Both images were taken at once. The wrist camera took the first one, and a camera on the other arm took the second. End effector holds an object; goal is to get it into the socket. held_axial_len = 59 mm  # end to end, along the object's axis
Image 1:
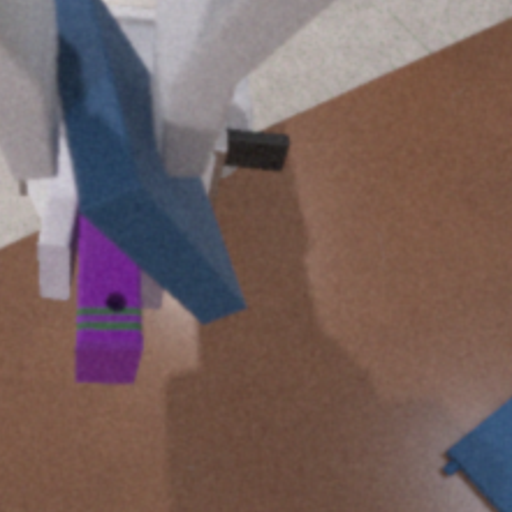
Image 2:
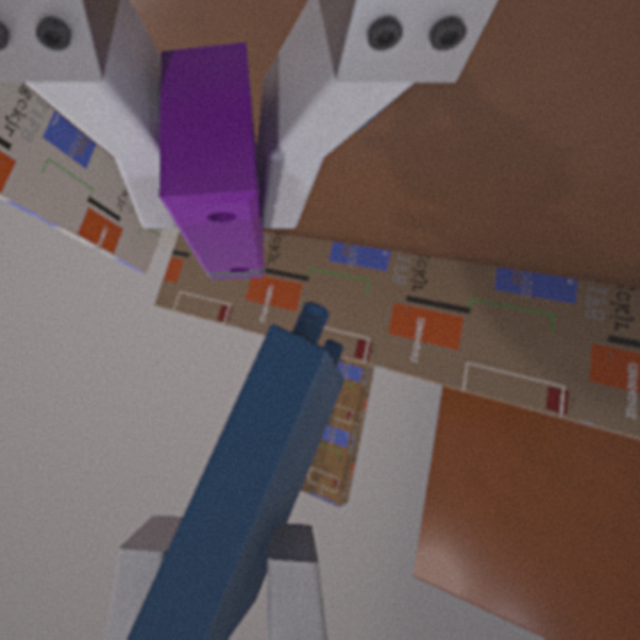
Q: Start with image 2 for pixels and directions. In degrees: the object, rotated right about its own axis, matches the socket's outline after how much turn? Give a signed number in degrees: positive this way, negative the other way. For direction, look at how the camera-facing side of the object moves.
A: +11
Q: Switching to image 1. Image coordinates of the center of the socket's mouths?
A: (115,230)
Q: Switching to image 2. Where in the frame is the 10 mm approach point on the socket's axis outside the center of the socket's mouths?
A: (234,295)
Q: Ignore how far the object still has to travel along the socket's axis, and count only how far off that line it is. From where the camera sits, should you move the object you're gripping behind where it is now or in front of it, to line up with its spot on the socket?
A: In front
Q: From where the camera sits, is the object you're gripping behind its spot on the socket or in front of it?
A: Behind
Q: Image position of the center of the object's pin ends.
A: (328,327)
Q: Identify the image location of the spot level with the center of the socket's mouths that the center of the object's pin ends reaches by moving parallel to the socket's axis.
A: (320,251)
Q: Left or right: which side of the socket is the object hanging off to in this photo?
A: right
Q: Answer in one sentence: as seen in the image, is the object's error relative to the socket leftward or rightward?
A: Its error is rightward.
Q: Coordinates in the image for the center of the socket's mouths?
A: (232,248)
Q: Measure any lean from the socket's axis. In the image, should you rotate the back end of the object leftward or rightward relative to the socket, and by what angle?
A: Rightward, 29°
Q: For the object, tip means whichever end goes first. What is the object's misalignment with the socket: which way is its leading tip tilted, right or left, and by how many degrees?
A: Right, 29 degrees
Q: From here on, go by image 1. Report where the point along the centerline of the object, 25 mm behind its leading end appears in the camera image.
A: (160,173)
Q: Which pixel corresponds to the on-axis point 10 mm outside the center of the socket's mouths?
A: (118,211)
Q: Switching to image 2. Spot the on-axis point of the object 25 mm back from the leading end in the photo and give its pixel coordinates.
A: (279,443)
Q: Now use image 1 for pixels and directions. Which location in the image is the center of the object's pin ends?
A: (201,225)
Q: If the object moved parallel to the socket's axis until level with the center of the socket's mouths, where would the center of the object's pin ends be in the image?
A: (190,256)
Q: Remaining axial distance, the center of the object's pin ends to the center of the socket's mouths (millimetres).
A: 16.3 mm
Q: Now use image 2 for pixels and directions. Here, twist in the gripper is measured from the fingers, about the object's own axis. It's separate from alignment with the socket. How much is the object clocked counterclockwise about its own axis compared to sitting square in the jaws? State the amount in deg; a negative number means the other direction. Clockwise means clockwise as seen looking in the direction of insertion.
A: +11
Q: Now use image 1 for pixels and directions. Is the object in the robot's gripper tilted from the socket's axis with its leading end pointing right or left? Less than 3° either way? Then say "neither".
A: Right
